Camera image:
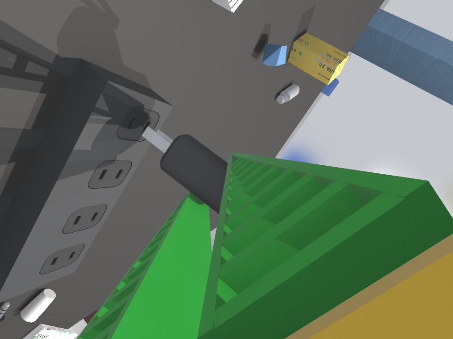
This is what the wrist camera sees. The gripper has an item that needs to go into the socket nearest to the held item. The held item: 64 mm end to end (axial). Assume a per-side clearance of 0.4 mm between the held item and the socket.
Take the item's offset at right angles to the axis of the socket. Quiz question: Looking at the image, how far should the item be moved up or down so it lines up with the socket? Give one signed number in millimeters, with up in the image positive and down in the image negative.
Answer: -1 mm
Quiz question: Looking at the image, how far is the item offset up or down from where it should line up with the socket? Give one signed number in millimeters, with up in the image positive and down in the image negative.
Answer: +1 mm
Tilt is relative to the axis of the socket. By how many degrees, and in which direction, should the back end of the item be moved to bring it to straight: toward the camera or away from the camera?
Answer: 10°, toward the camera
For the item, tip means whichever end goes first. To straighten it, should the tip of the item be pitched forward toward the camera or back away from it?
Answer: The tip should be pitched back away from the camera.
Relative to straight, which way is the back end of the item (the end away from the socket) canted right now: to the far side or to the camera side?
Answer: Far side
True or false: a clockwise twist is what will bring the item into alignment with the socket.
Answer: False
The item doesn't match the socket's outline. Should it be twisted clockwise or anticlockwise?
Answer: anticlockwise
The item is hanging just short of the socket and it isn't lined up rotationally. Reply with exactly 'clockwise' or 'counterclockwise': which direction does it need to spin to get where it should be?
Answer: counterclockwise
